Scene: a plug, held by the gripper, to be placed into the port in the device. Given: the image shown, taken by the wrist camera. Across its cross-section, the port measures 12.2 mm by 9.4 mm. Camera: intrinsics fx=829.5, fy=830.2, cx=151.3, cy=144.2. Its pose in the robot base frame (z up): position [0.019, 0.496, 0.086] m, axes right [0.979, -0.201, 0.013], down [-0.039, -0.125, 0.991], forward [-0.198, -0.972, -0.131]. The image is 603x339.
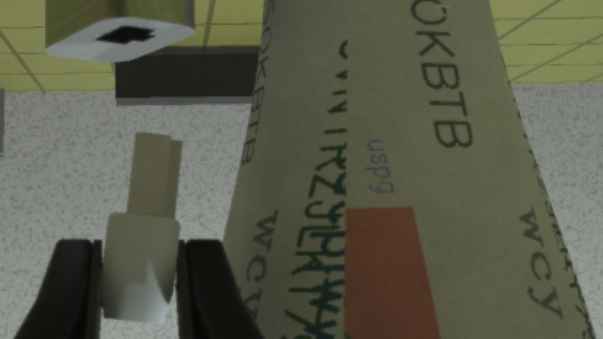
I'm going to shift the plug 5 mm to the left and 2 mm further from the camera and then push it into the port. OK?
Not yet. Swing the plug's back end 7° to the right and 4° further from the camera, pivoting on its leading end. Roll it 31° clockwise, as seen from its back end. Then make that move, and push it straight in.
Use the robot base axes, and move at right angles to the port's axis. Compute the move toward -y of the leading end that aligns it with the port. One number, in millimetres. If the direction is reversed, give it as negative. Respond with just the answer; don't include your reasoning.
0
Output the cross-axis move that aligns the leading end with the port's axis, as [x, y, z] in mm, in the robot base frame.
[-5.5, -0.4, 0.0]
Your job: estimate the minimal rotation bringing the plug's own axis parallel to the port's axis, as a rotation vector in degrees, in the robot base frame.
[6, 6, 0]
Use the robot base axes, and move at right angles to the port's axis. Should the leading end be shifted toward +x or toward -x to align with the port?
-x
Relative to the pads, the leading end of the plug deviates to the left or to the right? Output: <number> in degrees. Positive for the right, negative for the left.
+6
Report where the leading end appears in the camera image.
(153, 139)
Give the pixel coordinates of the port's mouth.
(124, 34)
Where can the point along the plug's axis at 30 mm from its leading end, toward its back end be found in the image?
(135, 301)
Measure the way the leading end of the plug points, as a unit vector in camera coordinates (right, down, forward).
[0.11, -0.97, 0.20]
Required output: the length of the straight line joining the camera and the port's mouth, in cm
16.2 cm
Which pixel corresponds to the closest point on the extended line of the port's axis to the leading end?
(125, 141)
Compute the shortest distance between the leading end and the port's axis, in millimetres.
6 mm
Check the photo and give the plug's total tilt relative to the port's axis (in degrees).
8°
